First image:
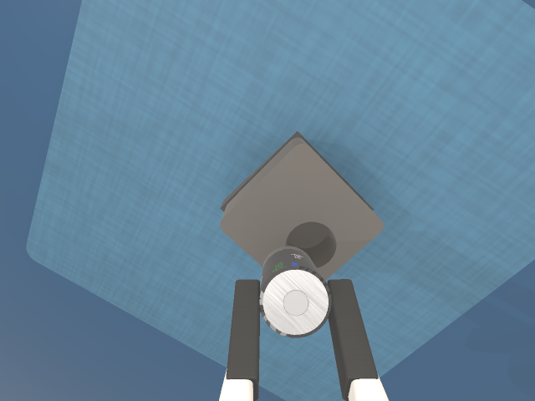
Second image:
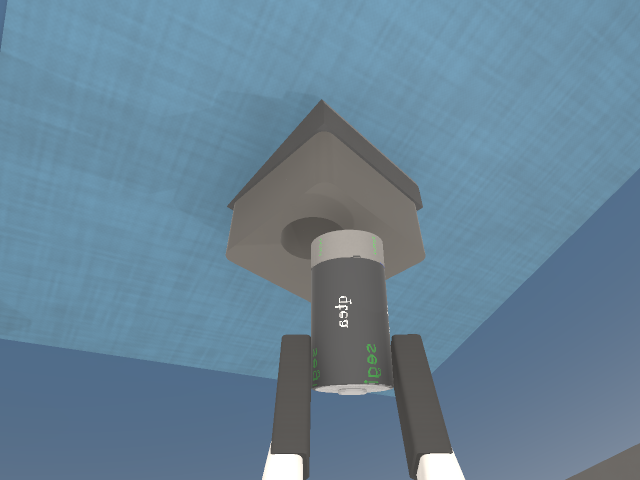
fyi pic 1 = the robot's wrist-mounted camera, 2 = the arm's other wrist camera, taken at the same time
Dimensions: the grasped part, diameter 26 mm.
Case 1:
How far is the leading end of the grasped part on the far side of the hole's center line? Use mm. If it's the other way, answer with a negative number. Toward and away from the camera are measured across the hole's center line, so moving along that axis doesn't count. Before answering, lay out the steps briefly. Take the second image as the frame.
The second image: tip at [346, 244], hole at [313, 239]
The first image: tip at [288, 271], hole at [311, 245]
Let g be the gap along the axis, d the offset away from the second image's camera, and s the offset to the right in the second image
s ≈ 12.6 mm
In the second image it looks 1.7 mm out along the axis: 0.77 g + 0.64 d - 0.03 s = 1.7
In the first image it looks 9.2 mm out along the axis: 0.41 g - 0.88 d - 0.24 s = 9.2
Solving: g = 10.3 mm, d = -9.1 mm
Final answer: -9.1
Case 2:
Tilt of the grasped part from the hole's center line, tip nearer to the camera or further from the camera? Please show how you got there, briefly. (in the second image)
If it were straight, the grasped part would be seen about 51° from end-on
It's seen about 66° from end-on
Its tail end leans 66 - 51 = 15° further from the camera, so its tip points nearer to the camera
Final answer: Nearer
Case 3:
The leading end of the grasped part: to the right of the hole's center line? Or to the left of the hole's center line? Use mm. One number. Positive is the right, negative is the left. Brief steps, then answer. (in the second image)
Tip at [346, 244], hole at [313, 239]
Gap along the axis ≈ 10.4 mm
Pushed straight in, it lands at [345, 223]
Its miss has a component of 32.5 px to the right
Scale that way ≈ 2.57 px/mm
Offset = 32.5 / 2.57 = 12.6 mm
Final answer: 12.6
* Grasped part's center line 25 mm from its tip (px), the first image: [291, 284]
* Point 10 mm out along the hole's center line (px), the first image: [313, 253]
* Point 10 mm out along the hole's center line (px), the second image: [313, 259]
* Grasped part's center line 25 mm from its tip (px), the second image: [349, 311]
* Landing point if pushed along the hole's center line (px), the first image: [286, 262]
